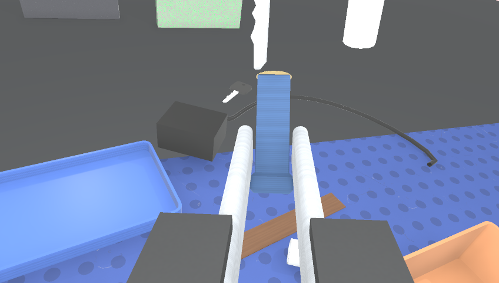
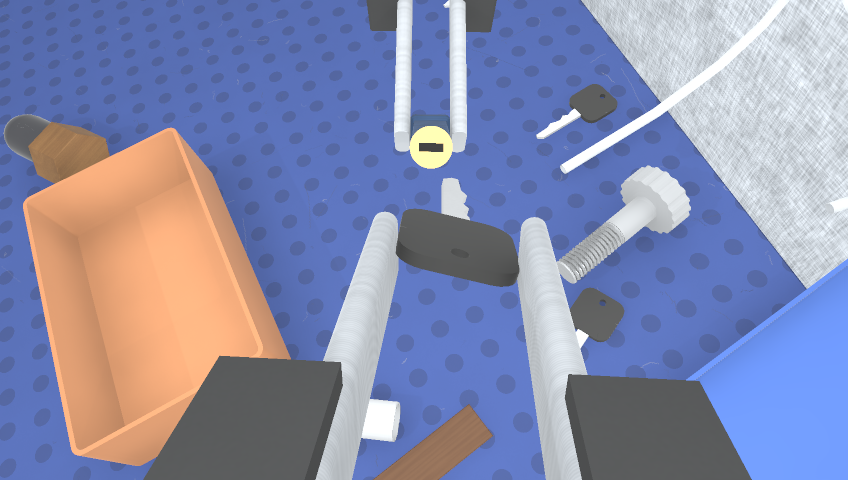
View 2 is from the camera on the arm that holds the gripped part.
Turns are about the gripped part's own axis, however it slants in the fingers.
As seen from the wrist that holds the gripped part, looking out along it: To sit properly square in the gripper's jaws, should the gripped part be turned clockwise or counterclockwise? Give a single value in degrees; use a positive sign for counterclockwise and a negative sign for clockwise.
13
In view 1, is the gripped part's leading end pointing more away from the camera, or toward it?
Toward
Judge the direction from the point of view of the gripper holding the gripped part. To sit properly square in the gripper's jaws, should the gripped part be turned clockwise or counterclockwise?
Counterclockwise
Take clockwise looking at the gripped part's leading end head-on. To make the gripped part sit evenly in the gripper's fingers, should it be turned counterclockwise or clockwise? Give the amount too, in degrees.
Clockwise, 13°
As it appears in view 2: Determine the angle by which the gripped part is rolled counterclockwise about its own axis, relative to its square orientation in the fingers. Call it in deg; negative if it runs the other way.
-13
